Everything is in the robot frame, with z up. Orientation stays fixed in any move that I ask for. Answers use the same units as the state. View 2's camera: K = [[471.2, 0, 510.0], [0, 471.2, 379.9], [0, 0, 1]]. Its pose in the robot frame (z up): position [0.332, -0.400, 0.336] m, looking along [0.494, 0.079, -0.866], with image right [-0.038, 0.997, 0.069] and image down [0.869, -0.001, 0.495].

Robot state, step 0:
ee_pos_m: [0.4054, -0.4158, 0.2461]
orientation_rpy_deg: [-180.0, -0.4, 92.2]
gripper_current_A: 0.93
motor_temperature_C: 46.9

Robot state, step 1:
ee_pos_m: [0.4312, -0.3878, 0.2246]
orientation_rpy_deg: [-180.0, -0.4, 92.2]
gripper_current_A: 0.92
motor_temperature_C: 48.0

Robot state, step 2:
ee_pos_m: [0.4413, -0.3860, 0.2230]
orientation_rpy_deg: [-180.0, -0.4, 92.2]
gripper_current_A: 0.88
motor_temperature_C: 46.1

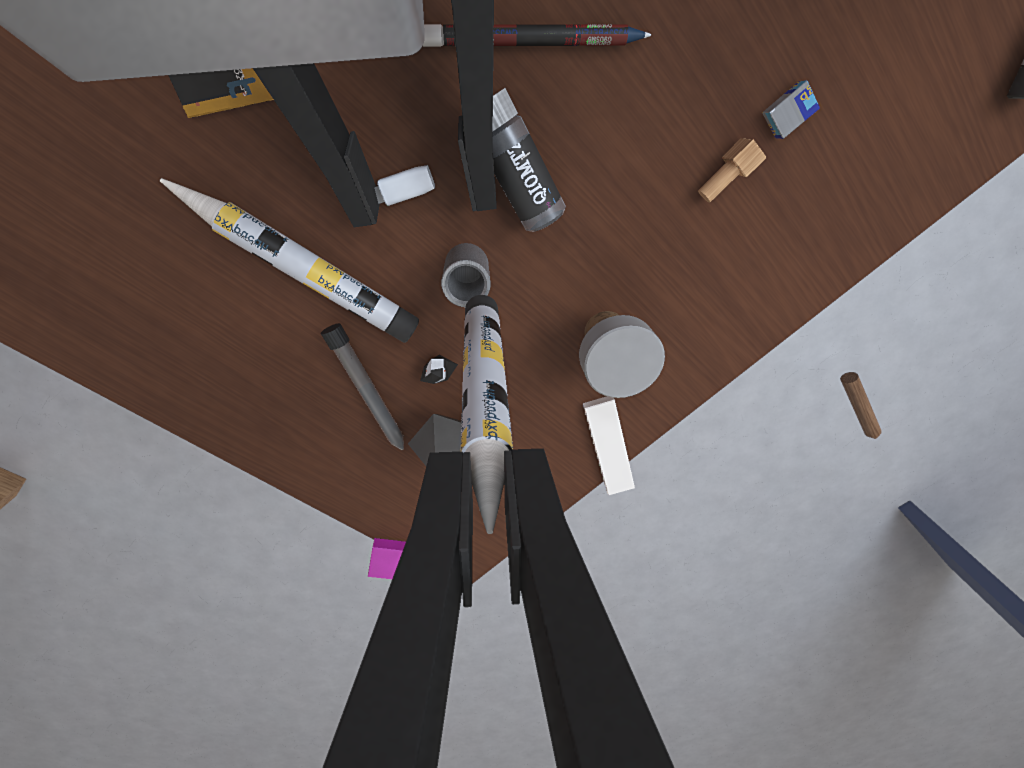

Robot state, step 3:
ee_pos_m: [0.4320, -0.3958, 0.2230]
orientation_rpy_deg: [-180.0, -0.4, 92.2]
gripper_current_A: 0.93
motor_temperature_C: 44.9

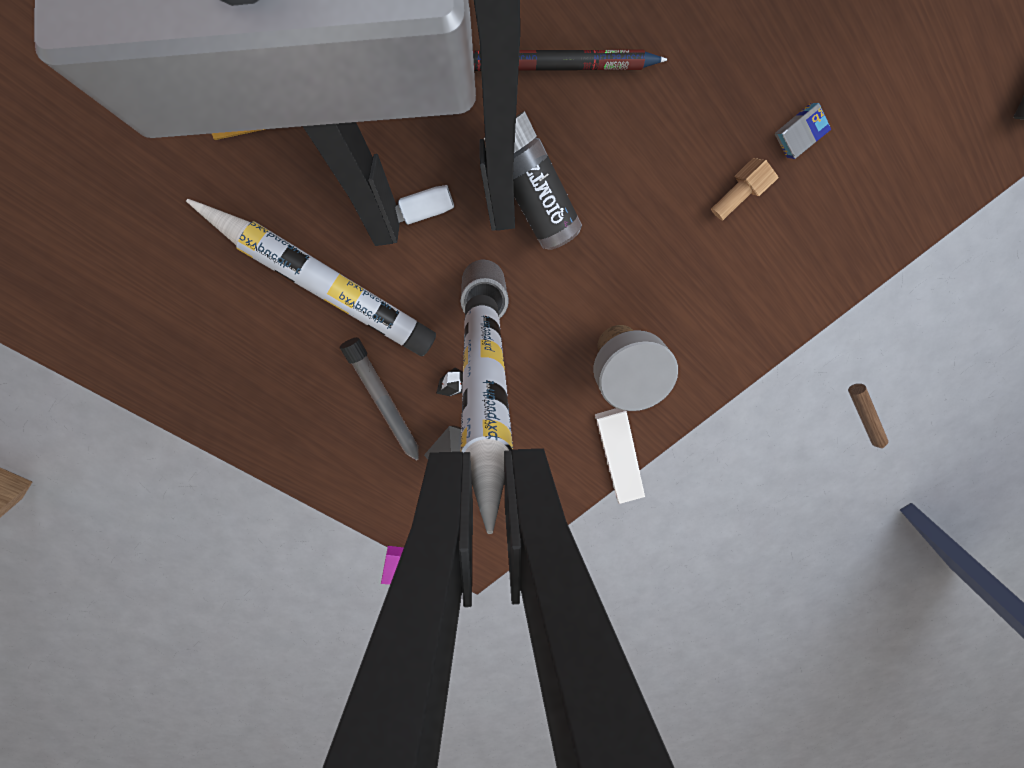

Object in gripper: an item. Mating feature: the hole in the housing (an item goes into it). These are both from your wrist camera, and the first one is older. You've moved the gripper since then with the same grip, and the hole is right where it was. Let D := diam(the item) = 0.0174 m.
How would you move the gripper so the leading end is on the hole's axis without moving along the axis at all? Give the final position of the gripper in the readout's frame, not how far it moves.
[0.4291, -0.3941, 0.2230]
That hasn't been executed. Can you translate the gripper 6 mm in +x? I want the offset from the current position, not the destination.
[0.0060, 0.0000, 0.0000]
